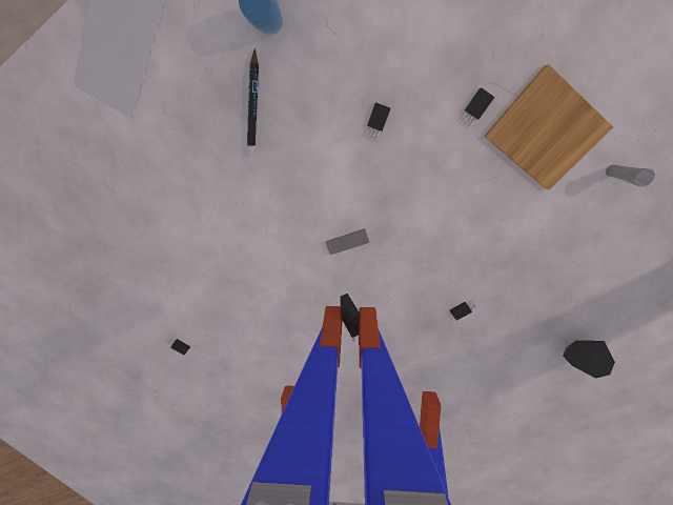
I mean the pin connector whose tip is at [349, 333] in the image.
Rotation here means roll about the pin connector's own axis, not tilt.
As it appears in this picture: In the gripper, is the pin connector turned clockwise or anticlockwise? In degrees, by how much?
Anticlockwise, 27 degrees
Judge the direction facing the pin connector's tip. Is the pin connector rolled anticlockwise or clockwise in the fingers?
Clockwise
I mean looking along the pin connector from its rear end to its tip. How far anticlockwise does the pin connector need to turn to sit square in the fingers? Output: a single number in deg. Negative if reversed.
-27
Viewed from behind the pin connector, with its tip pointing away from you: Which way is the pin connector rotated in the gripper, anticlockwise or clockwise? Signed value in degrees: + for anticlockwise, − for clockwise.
27
